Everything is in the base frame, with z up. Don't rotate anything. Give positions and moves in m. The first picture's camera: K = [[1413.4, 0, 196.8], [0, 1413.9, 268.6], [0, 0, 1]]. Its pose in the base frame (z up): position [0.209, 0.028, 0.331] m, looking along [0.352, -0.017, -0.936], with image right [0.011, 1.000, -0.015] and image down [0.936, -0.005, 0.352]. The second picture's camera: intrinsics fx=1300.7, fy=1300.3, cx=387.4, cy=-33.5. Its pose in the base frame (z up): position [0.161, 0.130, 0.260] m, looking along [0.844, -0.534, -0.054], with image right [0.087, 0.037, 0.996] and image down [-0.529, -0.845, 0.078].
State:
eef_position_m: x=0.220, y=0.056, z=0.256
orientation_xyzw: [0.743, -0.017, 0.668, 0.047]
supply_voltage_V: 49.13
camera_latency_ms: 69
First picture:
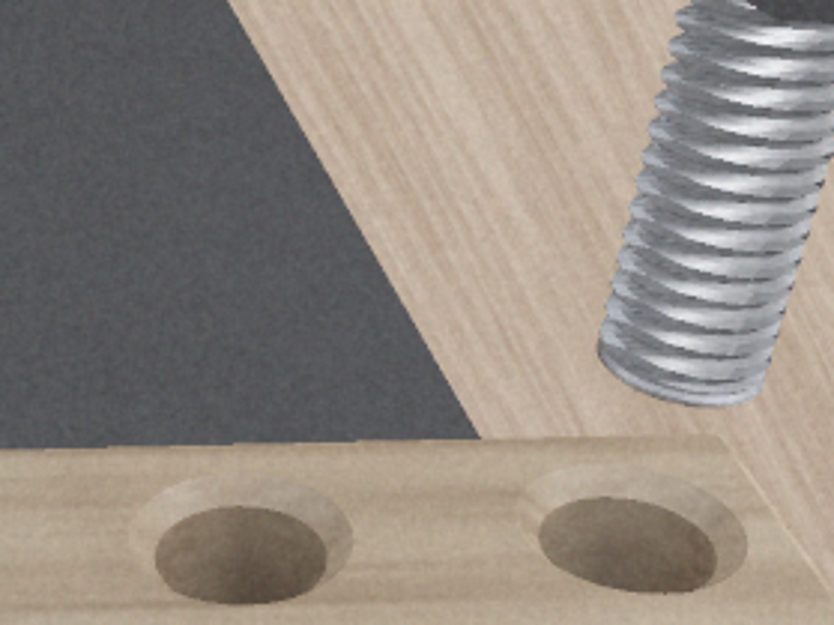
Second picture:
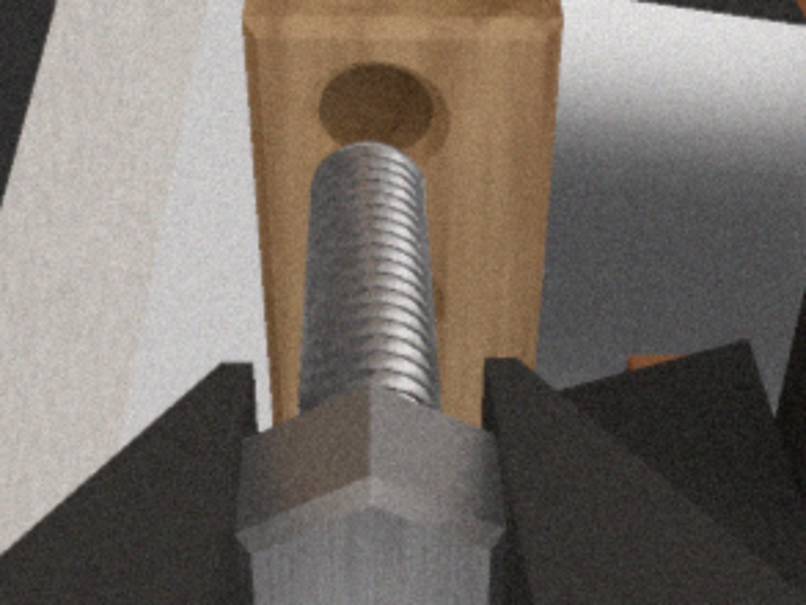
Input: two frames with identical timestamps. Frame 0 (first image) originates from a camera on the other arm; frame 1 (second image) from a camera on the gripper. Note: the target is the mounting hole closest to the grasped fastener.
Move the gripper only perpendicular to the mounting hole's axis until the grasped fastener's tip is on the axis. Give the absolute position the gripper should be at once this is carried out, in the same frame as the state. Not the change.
x=0.220, y=0.054, z=0.256
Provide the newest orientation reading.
[0.743, -0.017, 0.668, 0.047]
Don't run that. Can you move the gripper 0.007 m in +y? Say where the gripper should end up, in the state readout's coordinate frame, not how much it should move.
x=0.220, y=0.063, z=0.256
